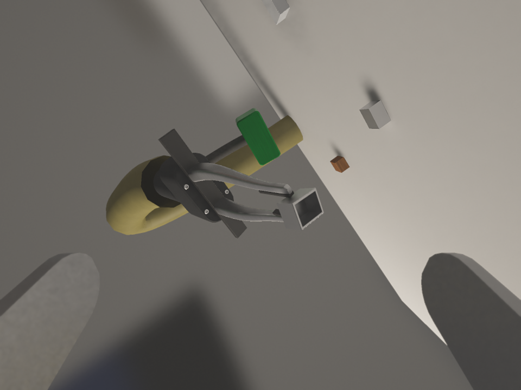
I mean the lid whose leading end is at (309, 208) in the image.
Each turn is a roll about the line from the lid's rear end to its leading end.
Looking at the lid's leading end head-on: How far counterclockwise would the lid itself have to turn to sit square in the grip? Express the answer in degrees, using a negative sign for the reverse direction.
17.0
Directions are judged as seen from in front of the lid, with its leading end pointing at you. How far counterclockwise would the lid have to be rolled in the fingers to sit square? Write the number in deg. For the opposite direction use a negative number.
17.0
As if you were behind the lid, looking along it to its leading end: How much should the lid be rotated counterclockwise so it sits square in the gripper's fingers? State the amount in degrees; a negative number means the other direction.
-17.0
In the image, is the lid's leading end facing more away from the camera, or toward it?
toward
